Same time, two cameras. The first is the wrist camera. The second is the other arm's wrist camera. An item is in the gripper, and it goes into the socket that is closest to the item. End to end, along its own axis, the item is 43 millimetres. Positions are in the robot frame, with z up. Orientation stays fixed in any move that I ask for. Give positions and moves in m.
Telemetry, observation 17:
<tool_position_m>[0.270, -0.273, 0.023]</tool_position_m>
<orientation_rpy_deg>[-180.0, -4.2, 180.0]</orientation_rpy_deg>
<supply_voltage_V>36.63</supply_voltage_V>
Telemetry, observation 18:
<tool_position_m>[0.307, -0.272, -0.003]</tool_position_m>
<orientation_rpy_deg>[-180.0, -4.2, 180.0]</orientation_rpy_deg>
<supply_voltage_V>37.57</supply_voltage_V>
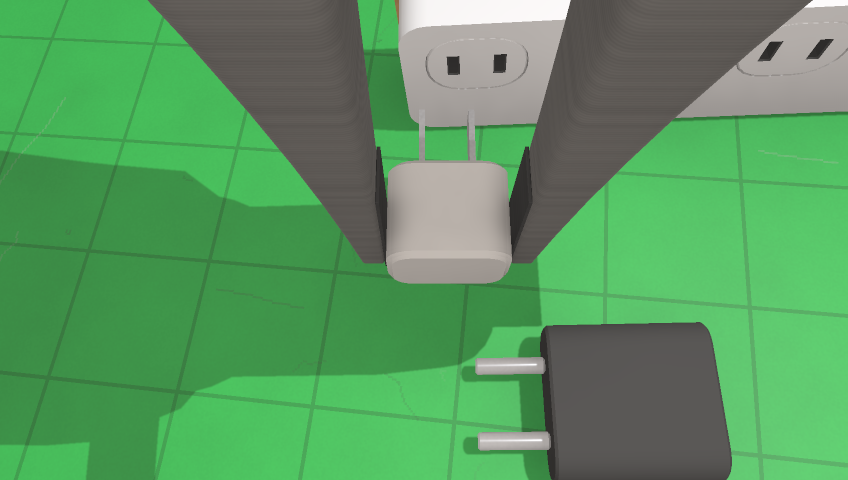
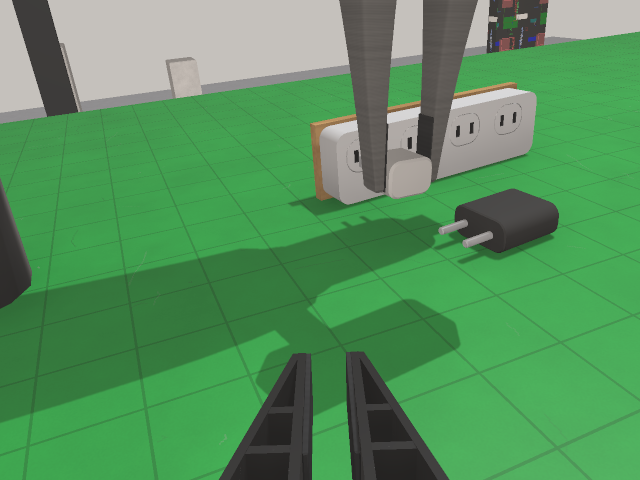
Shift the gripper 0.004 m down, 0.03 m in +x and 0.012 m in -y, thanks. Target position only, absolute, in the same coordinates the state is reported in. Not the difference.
[0.337, -0.284, -0.007]
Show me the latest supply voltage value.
37.57 V
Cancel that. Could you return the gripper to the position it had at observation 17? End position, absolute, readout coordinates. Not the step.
[0.270, -0.273, 0.023]
